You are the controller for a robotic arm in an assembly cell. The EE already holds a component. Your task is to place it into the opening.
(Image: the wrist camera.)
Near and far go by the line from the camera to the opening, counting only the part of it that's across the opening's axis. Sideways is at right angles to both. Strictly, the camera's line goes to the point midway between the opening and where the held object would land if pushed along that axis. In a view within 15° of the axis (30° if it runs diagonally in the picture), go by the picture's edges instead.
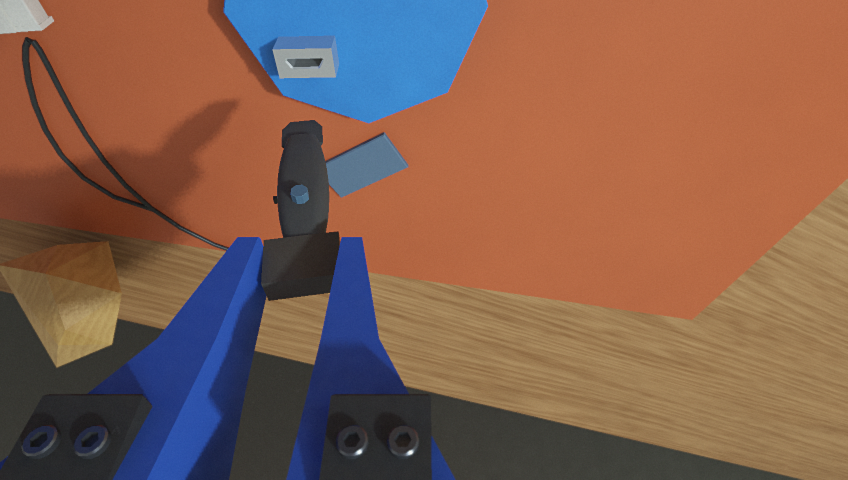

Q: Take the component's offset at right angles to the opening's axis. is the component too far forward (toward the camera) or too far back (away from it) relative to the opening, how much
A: too far back, 2.9 mm

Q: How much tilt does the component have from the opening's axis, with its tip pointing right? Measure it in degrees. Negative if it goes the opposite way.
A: -10

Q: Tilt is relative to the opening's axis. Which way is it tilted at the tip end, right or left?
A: left

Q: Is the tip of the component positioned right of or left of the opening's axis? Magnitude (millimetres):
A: 5.8 mm right

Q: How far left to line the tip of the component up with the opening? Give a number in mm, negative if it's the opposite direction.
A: +5.8

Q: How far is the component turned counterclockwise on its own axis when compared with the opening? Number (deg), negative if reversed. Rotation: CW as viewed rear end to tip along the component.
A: -1

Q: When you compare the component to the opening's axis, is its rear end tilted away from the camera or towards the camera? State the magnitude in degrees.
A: 0°

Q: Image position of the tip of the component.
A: (302, 123)

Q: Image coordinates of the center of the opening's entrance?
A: (304, 63)

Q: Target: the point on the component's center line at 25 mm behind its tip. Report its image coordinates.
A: (303, 172)

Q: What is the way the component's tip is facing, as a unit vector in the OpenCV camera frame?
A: [-0.16, -0.77, 0.62]

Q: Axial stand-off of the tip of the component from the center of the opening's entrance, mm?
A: 33.0 mm

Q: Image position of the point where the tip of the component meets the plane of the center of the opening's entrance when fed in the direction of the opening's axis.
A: (317, 76)

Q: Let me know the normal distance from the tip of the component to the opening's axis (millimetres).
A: 6.5
